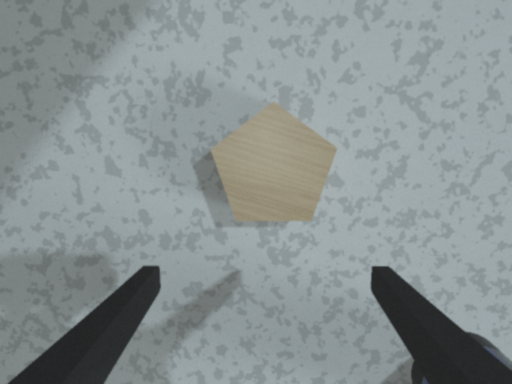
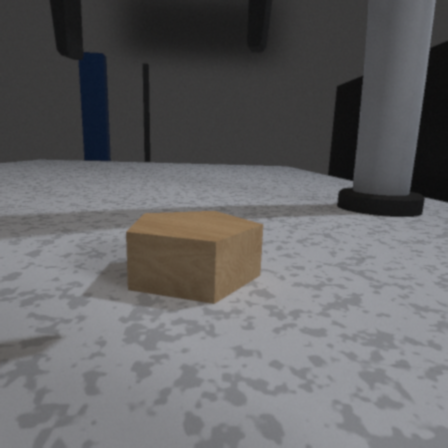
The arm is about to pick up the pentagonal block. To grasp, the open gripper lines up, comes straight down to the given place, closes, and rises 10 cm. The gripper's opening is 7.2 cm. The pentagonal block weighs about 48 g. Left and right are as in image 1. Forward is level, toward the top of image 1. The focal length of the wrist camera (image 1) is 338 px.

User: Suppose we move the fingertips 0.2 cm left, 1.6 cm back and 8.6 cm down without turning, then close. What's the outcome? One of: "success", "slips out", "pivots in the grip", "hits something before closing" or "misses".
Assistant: misses

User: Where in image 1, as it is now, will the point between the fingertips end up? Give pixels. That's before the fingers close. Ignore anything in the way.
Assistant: [261, 239]

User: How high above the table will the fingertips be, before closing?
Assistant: 1.2 cm
